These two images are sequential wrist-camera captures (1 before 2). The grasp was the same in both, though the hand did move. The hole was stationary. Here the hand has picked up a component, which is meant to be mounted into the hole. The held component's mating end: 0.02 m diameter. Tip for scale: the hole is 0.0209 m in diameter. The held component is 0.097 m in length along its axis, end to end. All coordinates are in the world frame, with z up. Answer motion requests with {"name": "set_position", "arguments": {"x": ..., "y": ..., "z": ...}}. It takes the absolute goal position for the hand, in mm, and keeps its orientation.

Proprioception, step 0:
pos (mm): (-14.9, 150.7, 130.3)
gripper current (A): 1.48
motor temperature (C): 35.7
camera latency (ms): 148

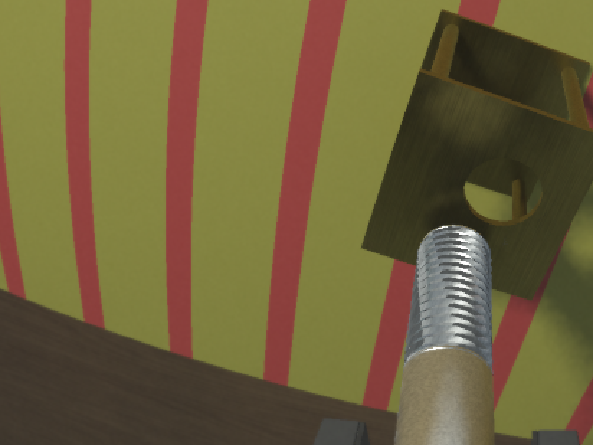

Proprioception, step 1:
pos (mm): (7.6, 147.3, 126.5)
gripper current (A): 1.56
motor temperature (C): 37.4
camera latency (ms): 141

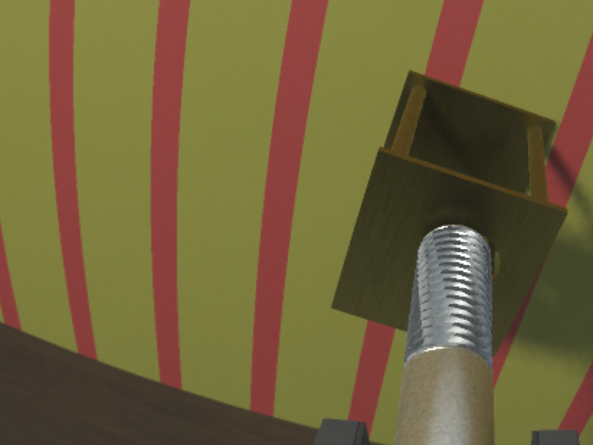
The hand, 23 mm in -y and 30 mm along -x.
{"name": "set_position", "arguments": {"x": -22.4, "y": 124.3, "z": 126.5}}
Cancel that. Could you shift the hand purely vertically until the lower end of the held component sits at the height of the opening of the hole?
{"name": "set_position", "arguments": {"x": 7.6, "y": 147.3, "z": 123.8}}
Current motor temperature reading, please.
37.4 C
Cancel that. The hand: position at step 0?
(-14.9, 150.7, 130.3)
